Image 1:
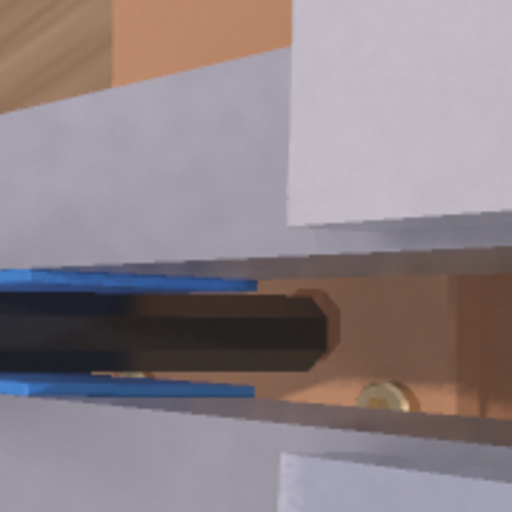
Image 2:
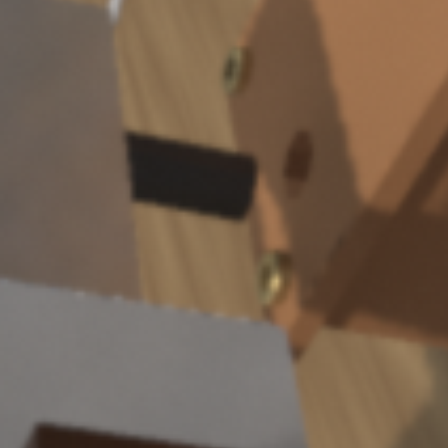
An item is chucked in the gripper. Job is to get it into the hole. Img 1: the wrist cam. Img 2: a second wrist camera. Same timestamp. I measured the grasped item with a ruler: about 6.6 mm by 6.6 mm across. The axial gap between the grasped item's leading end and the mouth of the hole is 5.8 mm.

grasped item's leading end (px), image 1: (298, 333)
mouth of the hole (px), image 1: (309, 325)
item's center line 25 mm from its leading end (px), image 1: (58, 332)
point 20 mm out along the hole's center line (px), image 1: (134, 324)
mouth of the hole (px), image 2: (297, 164)
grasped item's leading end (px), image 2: (245, 189)
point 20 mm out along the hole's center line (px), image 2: (104, 128)
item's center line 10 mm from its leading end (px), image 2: (147, 169)
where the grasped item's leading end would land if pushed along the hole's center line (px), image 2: (301, 199)
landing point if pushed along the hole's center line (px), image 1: (347, 333)
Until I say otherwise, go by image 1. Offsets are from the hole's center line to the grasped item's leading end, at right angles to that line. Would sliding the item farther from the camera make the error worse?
No
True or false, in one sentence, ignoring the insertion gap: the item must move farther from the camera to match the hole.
True, it must move farther from the camera.
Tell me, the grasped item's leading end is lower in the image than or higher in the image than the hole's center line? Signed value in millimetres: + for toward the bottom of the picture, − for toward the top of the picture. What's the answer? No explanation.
0.7
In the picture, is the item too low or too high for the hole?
It's too low in the picture.
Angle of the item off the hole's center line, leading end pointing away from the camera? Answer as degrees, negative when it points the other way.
-1.4
